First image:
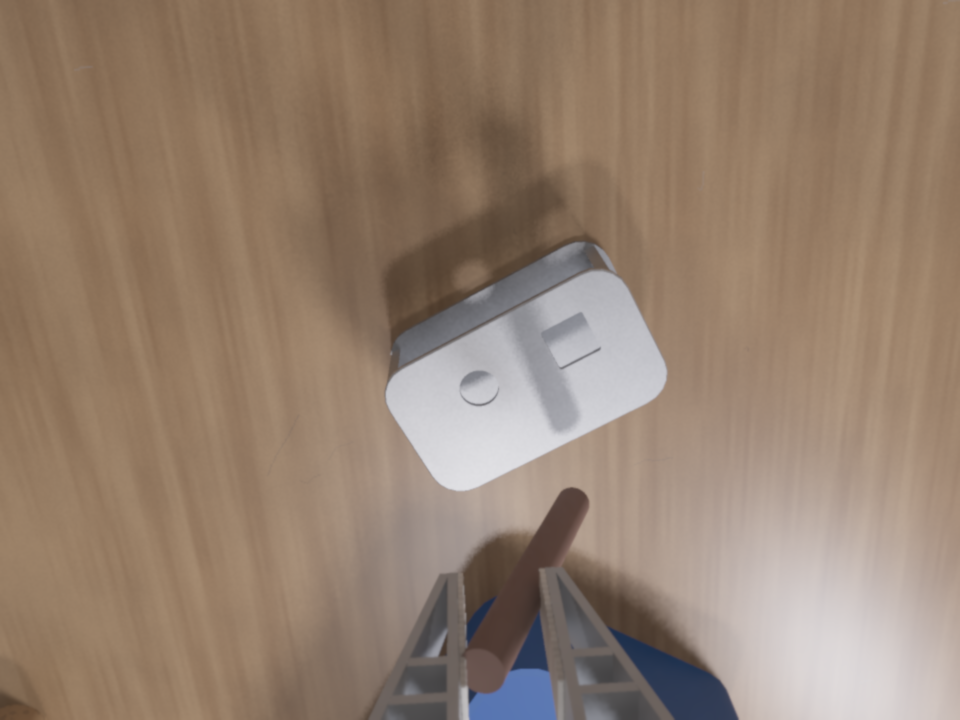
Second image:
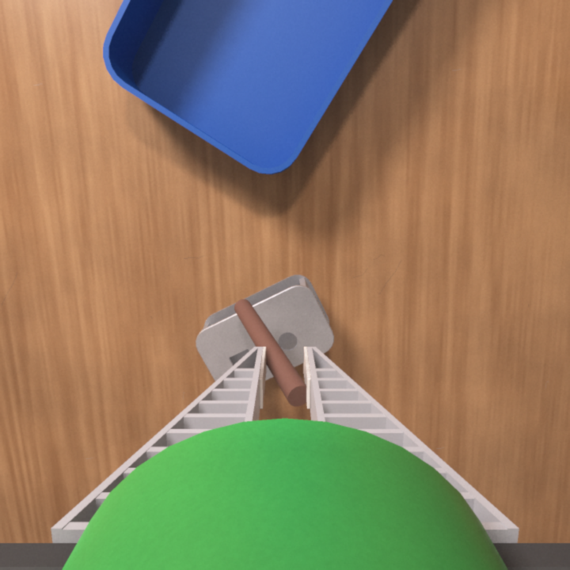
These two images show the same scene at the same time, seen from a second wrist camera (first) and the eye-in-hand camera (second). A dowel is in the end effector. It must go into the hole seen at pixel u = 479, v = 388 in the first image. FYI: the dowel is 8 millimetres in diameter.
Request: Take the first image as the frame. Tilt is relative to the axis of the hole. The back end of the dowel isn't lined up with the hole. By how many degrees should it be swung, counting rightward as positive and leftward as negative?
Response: +18°

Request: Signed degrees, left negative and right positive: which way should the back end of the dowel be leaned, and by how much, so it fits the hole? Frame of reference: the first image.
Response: +18°

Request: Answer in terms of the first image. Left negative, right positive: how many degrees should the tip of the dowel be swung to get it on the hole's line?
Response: -18°

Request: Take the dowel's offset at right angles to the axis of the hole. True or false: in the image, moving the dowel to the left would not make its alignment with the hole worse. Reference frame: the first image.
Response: True

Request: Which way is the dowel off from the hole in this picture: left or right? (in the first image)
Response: right

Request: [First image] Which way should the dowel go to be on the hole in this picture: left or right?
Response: left

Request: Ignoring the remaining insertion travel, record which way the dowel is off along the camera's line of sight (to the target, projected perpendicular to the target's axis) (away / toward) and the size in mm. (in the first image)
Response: Away, 26.1 mm

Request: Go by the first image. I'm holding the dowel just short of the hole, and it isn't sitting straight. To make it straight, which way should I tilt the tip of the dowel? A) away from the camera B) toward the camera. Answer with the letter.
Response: B

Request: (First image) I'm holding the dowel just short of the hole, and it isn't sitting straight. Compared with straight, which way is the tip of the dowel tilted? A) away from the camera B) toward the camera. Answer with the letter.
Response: A

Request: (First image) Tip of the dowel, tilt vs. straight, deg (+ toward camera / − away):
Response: -13°
